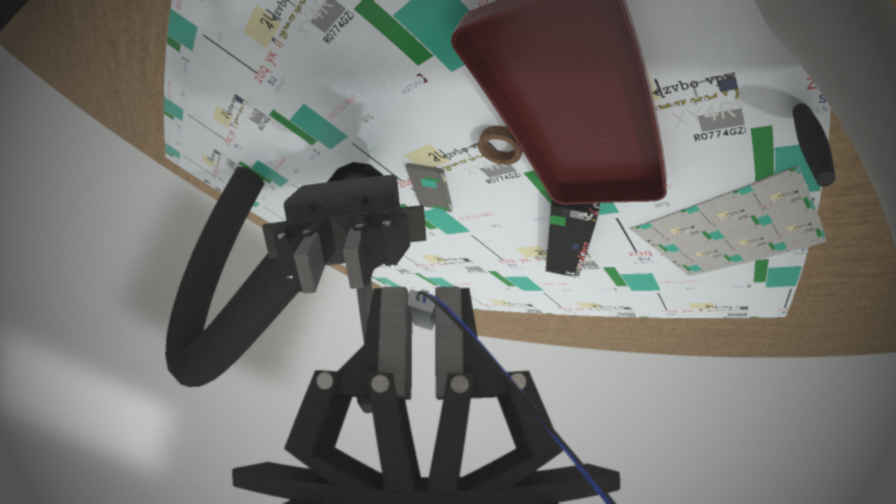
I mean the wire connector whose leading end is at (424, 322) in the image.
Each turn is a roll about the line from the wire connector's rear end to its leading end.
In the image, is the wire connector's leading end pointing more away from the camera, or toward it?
away
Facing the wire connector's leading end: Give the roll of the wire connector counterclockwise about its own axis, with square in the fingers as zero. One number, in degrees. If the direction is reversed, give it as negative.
+18.6
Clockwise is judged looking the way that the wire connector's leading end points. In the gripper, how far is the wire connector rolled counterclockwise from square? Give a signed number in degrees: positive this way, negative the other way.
-18.6
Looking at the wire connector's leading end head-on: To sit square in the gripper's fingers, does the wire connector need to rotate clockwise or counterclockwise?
clockwise
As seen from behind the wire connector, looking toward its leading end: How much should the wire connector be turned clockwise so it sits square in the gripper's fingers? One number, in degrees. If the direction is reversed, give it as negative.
-18.6
